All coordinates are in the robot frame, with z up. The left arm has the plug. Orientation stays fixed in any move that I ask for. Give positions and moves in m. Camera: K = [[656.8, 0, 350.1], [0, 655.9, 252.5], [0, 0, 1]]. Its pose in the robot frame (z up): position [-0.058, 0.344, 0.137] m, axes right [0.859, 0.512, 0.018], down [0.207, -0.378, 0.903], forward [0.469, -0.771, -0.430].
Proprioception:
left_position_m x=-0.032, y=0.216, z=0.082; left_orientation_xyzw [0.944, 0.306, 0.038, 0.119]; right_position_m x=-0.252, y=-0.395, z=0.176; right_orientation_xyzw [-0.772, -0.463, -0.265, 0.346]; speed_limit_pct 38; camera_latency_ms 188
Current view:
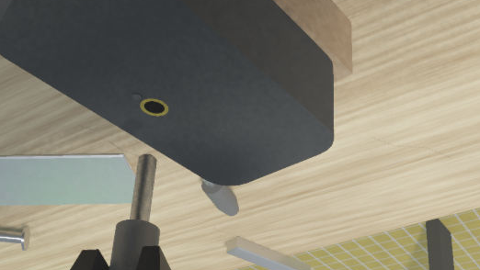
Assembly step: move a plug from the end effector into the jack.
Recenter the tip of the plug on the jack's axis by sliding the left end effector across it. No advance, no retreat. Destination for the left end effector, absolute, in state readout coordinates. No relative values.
x=-0.032, y=0.216, z=0.082
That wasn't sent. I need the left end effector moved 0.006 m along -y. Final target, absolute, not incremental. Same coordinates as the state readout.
x=-0.032, y=0.210, z=0.082
